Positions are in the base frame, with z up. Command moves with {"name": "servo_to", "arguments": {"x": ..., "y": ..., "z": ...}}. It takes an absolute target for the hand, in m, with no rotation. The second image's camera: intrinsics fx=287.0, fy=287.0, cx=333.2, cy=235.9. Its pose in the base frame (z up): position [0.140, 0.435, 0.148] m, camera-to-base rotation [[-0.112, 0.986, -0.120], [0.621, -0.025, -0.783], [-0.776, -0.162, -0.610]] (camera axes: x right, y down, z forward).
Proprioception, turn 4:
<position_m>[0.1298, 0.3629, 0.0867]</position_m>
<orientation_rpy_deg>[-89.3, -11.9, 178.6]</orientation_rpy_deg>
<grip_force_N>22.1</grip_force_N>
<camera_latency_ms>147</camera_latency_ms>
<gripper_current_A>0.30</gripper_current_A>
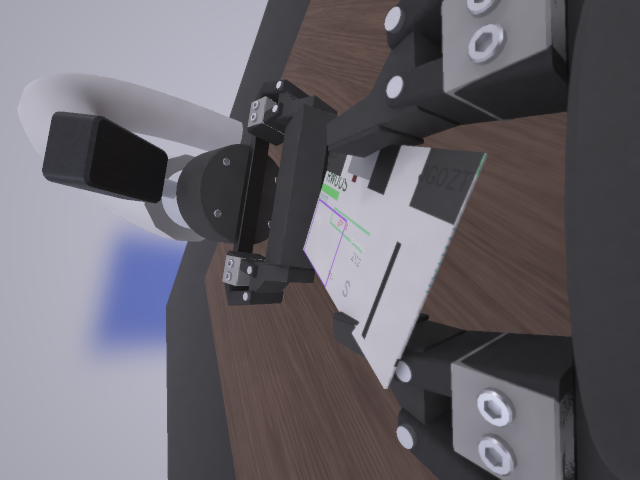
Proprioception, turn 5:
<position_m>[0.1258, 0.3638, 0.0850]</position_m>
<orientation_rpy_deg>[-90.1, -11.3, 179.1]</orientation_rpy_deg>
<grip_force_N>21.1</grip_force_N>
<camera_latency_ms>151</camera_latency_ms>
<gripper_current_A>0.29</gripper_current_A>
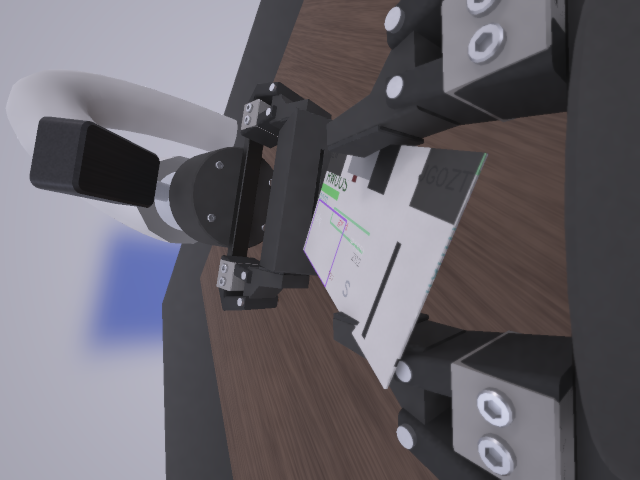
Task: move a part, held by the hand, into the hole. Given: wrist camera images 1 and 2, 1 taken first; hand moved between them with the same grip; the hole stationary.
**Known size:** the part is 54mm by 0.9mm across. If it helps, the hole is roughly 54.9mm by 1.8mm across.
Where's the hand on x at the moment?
0.1258
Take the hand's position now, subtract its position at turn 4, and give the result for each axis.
[-0.0040, 0.0009, -0.0017]
